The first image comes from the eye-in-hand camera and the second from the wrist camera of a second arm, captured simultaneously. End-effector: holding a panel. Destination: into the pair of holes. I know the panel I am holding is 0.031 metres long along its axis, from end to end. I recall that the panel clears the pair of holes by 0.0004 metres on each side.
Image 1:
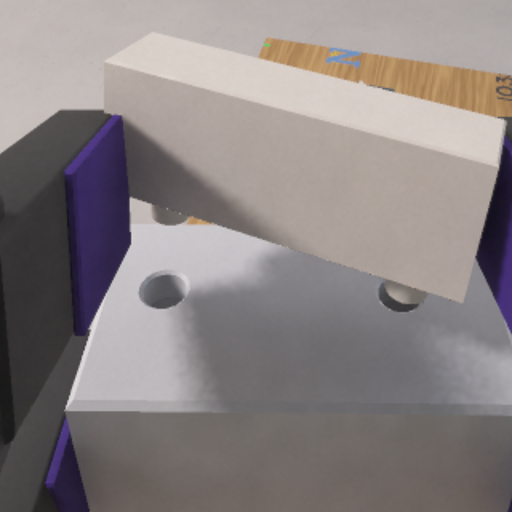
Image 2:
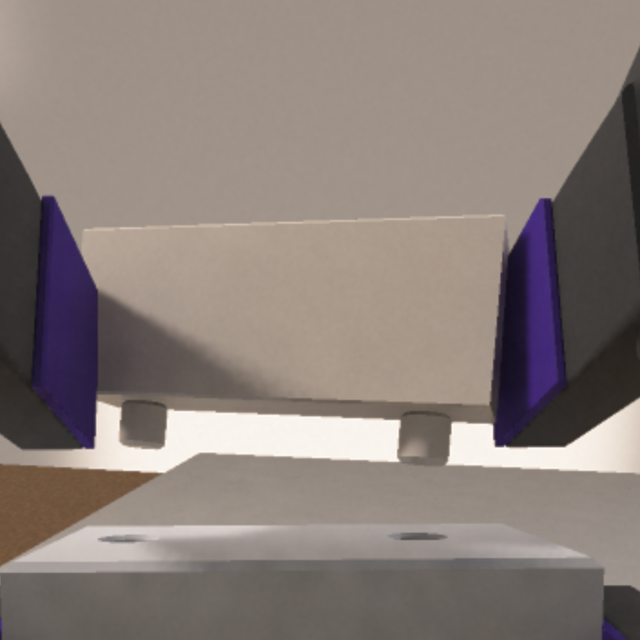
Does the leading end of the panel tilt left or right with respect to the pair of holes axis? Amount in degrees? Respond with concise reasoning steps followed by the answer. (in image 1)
Leading end at (282, 251)
30 mm back along its center line: (302, 93)
If it were straight, that would be at (283, 102)
The difference has a component of 19.3 px right
At about 6.72 px/mm, that's 19.3 / 6.72 = 2.9 mm
Its back end leans asin(2.9 / 30) = 6° that way, so its leading end points left
=> 6° left

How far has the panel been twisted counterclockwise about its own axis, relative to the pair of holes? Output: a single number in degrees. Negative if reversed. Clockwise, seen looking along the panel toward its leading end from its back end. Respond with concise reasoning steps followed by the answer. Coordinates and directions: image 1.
Across its leading end, its midline runs from (153, 210) to (426, 297)
Matched to the pair of holes, that would run from (135, 239) to (426, 264)
So it's rolled about 19° clockwise
=> -19

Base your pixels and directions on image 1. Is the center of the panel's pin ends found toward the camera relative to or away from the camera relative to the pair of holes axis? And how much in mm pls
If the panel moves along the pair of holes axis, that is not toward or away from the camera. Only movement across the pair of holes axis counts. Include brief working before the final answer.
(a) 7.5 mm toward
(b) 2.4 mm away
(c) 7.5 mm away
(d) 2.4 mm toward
Image 1: leading end at (282, 251), pair of holes at (282, 290)
Image 2: leading end at (273, 455), pair of holes at (273, 537)
Let g be the gap along the axis, d the offset away from image 1's camera, and s the offset to the right in image 1
s ≈ 0.0 mm
In image 1 it looks 6.2 mm out along the axis: 0.66 g + 0.75 d = 6.2
In image 2 it looks 11.7 mm out along the axis: 0.99 g + 0.13 d = 11.7
Solving: g = 12.1 mm, d = -2.4 mm
=> d

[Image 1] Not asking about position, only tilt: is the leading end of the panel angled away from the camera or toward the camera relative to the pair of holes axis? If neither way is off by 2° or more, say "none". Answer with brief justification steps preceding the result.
If it were straight, the panel would be seen about 44° from end-on
It's seen about 51° from end-on
Its back end leans 51 - 44 = 7° away from the camera, so its leading end points toward the camera
=> Toward

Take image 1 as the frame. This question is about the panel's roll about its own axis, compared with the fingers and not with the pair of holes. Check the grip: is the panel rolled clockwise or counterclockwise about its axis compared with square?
Clockwise

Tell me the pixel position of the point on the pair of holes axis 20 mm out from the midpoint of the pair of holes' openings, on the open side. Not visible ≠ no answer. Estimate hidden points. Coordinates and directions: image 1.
(282, 206)

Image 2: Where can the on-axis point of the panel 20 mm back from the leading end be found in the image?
(285, 315)

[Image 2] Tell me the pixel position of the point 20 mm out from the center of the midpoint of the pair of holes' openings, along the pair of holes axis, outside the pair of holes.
(273, 400)

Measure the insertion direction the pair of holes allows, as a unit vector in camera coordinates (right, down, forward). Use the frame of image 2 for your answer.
[0.00, 0.99, 0.10]

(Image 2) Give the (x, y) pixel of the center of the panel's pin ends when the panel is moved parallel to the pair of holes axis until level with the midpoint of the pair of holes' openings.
(274, 539)

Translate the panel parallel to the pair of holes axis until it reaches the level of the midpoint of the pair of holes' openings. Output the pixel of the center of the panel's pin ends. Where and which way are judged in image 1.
(282, 301)

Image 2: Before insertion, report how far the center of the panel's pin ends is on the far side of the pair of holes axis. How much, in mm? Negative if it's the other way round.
-2.5

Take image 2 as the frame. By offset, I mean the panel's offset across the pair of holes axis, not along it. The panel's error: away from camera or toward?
Toward the camera.
